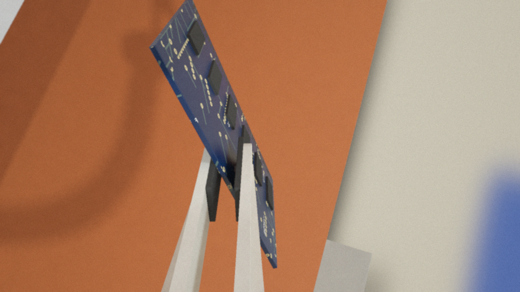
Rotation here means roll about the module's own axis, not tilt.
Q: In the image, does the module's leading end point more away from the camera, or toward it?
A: Away
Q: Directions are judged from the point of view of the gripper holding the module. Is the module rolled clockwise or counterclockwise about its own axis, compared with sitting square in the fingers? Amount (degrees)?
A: 19.8 deg counterclockwise
